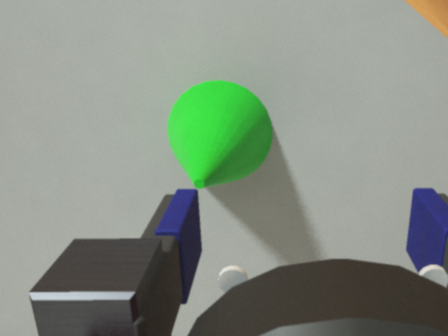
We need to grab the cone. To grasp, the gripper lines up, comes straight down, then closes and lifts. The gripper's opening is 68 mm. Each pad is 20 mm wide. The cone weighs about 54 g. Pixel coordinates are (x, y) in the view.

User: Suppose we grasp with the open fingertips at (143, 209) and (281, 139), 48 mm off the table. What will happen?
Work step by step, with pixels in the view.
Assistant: Way in: clear.
The fingers overlap it by 24 mm from their tips.
Width at the pads: 20 mm
Once gripped, the pads press on it about 20° from head-on.
Weight: about 54 g
Center of mass: (215, 144), 2 mm horizontally from the middle of where it's gripped
The pads can hold that.
Answer: It's held firmly, and lifts cleanly.
